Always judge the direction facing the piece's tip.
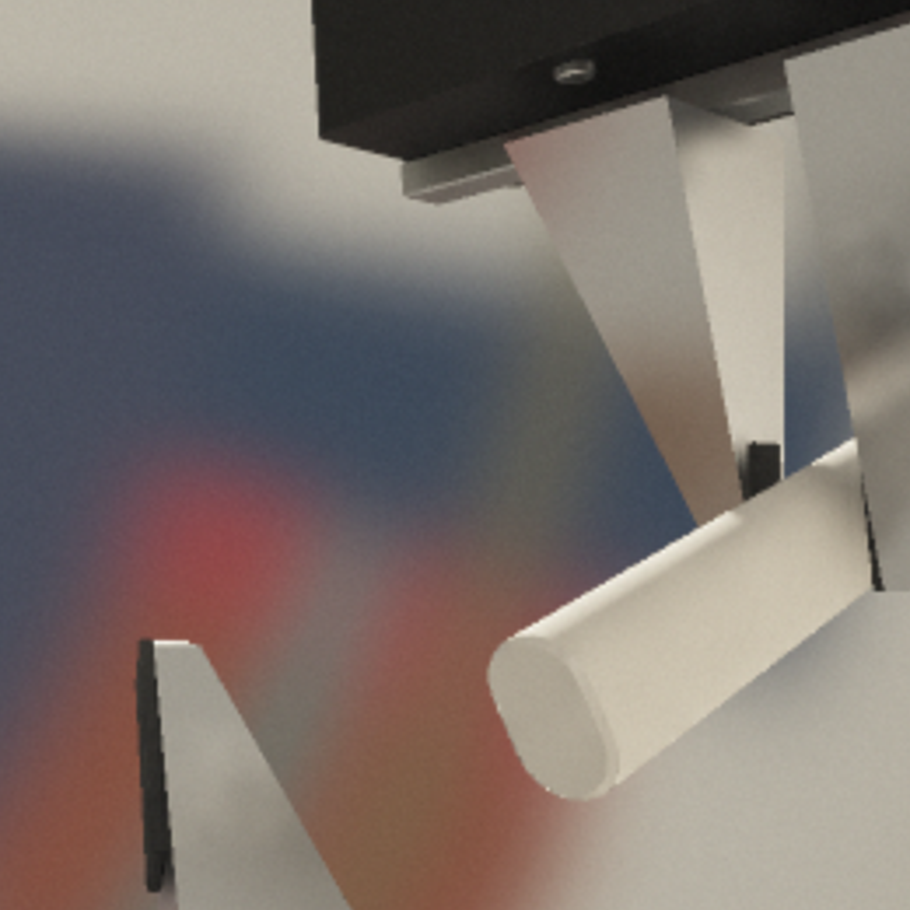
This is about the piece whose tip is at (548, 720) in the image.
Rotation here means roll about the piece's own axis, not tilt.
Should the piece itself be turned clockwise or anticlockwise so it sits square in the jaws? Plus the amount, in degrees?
12.8° clockwise
